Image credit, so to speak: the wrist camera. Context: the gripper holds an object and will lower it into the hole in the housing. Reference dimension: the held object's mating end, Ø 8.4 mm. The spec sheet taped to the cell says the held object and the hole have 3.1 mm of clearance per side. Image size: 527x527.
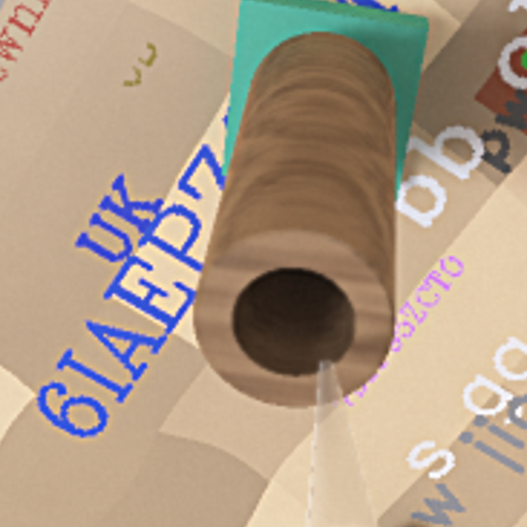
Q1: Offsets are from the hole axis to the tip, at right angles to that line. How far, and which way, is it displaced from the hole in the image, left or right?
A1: 4 mm right
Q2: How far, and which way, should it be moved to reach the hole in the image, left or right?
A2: 4 mm left
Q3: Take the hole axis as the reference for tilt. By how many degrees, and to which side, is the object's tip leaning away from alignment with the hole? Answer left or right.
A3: 5.0 degrees, left
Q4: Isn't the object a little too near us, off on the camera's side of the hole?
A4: No
